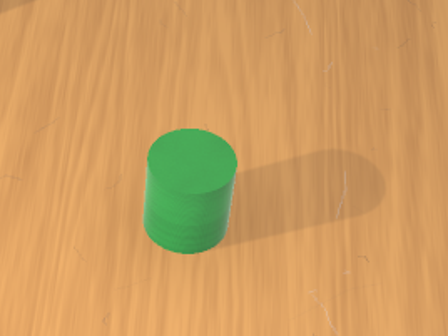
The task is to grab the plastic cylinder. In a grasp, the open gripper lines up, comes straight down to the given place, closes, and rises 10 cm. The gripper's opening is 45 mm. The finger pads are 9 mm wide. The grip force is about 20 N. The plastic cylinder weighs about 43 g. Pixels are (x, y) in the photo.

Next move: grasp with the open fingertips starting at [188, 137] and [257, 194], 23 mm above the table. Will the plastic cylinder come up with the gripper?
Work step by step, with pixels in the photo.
Way in: clear.
The fingers overlap it by 17 mm from their tips.
They meet a corner or a slope.
That's too steep for friction to hold.
Answer: No.
